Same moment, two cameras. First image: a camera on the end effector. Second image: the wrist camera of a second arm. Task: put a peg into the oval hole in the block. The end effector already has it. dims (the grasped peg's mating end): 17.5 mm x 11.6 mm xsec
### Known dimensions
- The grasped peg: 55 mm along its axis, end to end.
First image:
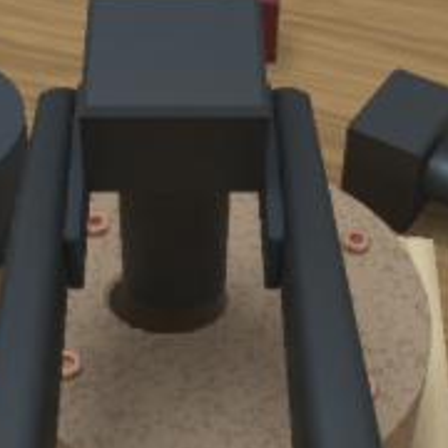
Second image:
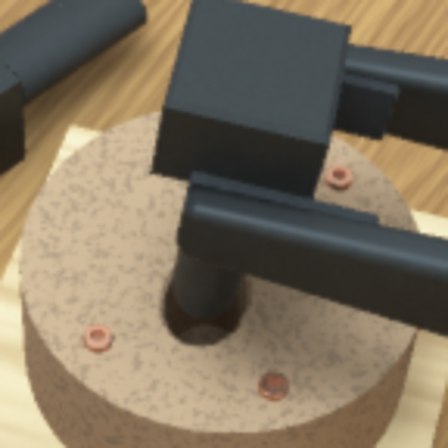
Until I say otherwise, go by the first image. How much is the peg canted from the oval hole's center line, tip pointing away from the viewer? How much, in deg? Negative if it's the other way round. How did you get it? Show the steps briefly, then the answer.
If it were straight, the peg would be seen about 40° from end-on
It's seen about 35° from end-on
Its top leans 40 - 35 = 5° toward the viewer, so its tip points away from the viewer
Answer: +5
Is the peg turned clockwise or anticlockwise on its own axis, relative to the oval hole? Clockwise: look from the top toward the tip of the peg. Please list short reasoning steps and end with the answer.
Across its tip, its midline runs from (126, 283) to (221, 283)
Matched to the oval hole, that would run from (127, 279) to (221, 287)
So it's rolled about 6° anticlockwise
Answer: anticlockwise
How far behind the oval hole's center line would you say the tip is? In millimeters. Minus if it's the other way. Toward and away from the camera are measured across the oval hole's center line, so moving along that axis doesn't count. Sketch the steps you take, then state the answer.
The first image: tip at (174, 283), oval hole at (165, 297)
The second image: tip at (206, 279), oval hole at (205, 296)
Let g be the gap along the axis, d the offset away from the first image's camera, and s the offset to the right in the first image
s ≈ 1.5 mm
In the first image it looks 2.2 mm out along the axis: 0.64 g + 0.77 d = 2.2
In the second image it looks -0.2 mm across the axis (right is positive): -1.0 d + 0.1 s = -0.2
Solving: g = 3.0 mm, d = 0.4 mm
Answer: +0.4
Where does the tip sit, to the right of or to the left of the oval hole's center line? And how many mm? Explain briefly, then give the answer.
Tip at (174, 283), oval hole at (165, 297)
Gap along the axis ≈ 3.0 mm
Pushed straight in, it lands at (174, 295)
Its miss has a component of 8.5 px to the right
Scale that way ≈ 5.86 px/mm
Offset = 8.5 / 5.86 = 1.5 mm
Answer: 1.5 mm right
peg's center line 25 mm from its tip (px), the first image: (174, 189)
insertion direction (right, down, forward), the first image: [0.01, 0.79, 0.62]
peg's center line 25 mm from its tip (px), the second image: (228, 189)
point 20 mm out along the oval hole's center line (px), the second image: (211, 225)
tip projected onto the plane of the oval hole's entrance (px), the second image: (205, 289)
